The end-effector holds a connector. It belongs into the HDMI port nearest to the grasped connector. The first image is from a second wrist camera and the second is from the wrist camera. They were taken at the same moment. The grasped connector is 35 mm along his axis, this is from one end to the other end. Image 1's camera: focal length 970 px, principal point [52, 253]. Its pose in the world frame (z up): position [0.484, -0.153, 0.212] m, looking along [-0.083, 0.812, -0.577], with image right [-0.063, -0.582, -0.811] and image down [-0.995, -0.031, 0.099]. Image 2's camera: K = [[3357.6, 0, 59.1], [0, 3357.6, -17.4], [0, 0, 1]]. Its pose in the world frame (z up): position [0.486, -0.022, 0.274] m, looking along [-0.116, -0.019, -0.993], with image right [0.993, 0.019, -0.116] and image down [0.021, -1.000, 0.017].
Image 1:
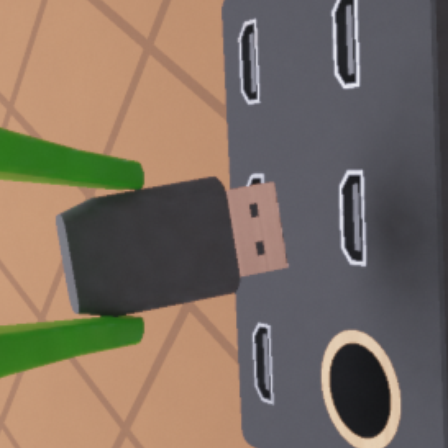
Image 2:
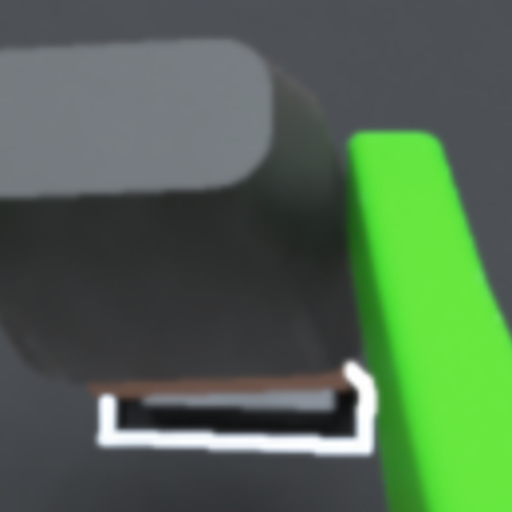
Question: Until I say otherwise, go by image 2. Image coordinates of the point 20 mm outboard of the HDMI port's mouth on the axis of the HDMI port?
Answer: [215, 345]
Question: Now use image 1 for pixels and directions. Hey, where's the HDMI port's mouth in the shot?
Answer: [352, 217]
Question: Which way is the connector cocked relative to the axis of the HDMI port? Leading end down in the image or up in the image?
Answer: up
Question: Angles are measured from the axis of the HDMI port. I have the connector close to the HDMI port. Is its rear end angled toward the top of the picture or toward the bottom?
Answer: Bottom
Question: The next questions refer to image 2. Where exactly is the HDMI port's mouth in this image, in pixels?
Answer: [236, 393]
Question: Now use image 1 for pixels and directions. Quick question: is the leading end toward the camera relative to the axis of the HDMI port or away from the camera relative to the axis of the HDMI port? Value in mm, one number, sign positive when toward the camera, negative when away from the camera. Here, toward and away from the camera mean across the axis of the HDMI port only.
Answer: -0.2
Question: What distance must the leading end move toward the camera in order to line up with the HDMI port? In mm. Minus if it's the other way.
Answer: 0.2
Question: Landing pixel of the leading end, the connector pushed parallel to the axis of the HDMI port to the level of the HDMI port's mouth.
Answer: [351, 217]
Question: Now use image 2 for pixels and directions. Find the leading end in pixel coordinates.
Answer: [222, 356]
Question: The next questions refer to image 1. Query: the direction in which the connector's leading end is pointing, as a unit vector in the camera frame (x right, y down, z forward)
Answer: [0.97, -0.18, 0.17]
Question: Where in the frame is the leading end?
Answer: [276, 224]
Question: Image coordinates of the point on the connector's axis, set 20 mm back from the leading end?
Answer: [159, 246]
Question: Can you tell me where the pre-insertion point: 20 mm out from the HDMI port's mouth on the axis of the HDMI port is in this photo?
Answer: [249, 227]
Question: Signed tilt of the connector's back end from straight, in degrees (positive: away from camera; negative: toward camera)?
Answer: +10°
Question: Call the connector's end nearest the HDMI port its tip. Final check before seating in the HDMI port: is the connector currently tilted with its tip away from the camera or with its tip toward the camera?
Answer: It is tilted with its tip 10° toward the camera.
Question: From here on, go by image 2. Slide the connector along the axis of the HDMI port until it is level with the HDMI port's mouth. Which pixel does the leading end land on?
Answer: [237, 390]
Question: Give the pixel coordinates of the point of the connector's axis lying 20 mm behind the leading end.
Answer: [158, 232]
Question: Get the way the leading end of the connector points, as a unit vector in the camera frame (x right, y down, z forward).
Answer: [0.20, 0.40, 0.89]
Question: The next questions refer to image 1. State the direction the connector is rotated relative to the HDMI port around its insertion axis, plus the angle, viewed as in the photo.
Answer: counterclockwise, 3°
